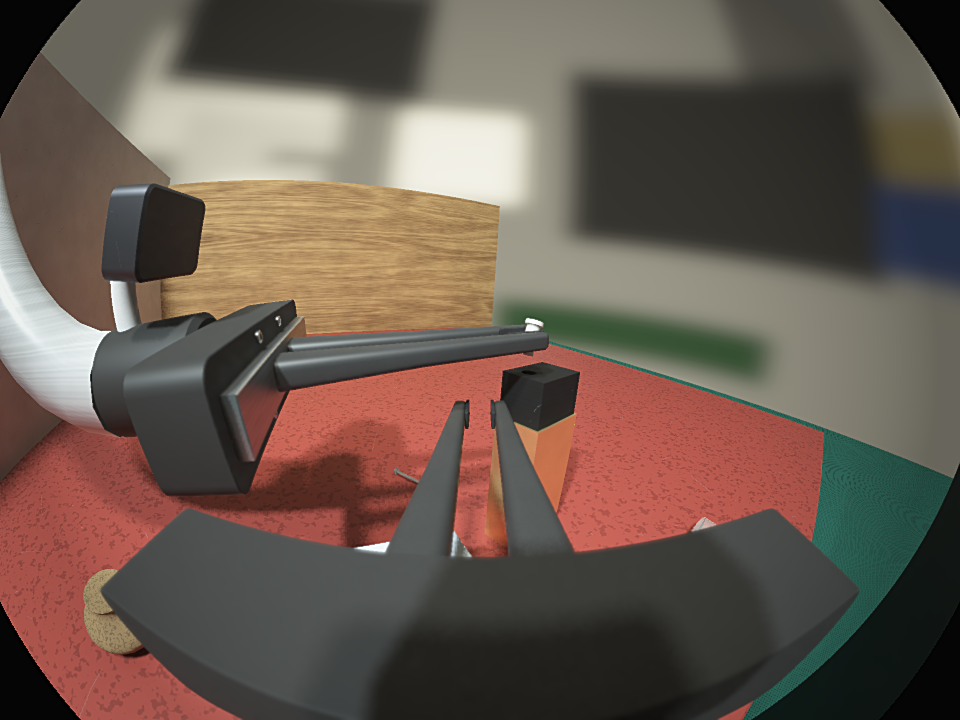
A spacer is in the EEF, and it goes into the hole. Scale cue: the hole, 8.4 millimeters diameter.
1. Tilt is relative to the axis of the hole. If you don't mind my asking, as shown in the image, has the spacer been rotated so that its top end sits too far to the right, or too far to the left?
Its top end sits 10° too far to the right.

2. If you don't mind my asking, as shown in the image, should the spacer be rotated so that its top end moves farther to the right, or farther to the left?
Its top end should move 10° farther to the left.

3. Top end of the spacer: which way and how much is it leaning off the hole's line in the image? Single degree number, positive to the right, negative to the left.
10°

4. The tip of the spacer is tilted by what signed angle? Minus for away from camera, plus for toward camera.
+15°

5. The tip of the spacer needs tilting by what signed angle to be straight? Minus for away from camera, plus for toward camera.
-15°

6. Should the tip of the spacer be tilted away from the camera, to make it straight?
Yes

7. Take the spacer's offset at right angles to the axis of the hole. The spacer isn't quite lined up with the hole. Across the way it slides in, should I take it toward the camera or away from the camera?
away

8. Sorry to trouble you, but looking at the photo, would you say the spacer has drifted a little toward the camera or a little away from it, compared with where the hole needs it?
toward

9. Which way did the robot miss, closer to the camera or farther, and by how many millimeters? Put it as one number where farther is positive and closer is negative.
-8.3 mm

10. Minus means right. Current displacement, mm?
2.5 mm

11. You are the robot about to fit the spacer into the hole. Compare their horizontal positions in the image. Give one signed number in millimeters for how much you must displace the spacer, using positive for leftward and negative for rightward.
-2.5 mm
